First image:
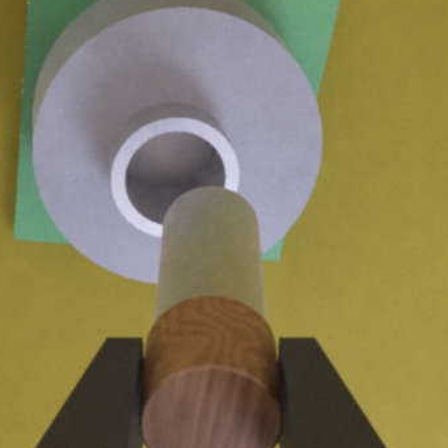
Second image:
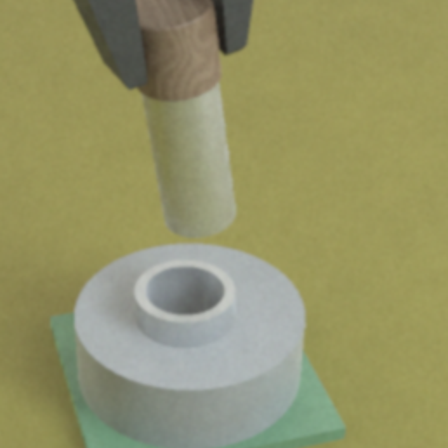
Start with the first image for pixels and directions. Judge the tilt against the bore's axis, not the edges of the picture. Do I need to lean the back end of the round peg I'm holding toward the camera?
No.
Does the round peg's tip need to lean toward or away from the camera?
It needs to lean toward the camera.
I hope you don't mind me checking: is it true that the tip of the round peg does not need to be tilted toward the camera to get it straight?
No
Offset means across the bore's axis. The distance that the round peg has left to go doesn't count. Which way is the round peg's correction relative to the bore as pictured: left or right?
Left
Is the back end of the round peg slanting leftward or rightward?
It slants leftward.
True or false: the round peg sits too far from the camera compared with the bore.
True
